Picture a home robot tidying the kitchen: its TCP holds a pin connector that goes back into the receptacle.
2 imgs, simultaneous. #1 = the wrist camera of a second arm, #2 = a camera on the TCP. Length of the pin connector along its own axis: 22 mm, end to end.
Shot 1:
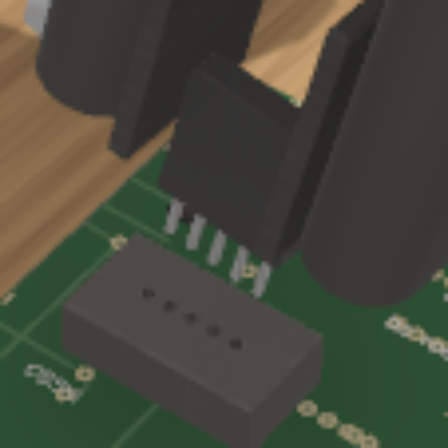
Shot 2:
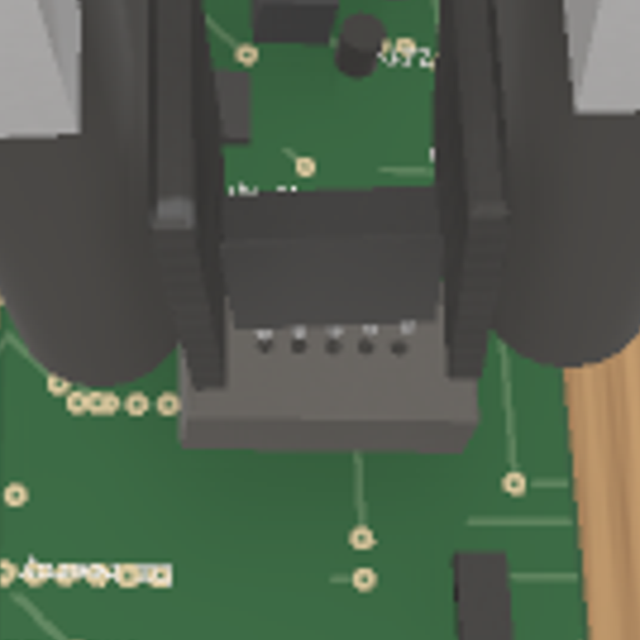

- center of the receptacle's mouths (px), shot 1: [191, 317]
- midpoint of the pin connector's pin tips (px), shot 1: [213, 261]
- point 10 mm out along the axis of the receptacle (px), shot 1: [192, 244]
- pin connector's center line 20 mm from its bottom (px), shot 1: [262, 112]
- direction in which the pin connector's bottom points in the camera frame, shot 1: [-0.21, 0.67, 0.71]
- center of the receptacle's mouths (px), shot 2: [332, 345]
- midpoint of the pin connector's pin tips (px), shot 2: [335, 330]
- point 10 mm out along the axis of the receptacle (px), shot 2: [354, 286]
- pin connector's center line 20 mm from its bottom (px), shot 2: [331, 224]
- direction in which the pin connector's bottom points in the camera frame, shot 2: [0.03, 0.39, 0.92]
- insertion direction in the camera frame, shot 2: [-0.14, 0.48, 0.87]
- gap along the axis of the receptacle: 6.7 mm
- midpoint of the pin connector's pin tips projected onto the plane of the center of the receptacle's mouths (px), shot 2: [321, 368]
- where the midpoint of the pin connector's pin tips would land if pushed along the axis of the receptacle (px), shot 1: [212, 309]
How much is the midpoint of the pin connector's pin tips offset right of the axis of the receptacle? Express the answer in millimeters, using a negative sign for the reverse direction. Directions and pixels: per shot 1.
1.9
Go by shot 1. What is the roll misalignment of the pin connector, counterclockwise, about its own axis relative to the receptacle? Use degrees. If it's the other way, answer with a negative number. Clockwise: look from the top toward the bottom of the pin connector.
0.0
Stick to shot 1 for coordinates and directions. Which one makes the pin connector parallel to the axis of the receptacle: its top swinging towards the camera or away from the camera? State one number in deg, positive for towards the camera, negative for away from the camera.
-1.1
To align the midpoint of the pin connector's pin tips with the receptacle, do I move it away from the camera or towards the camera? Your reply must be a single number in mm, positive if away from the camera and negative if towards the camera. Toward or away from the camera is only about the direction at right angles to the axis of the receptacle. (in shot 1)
-1.0
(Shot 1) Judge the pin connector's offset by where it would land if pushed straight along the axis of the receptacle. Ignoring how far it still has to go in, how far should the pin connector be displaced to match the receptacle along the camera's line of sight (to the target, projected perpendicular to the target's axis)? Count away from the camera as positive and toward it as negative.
-1.0 mm
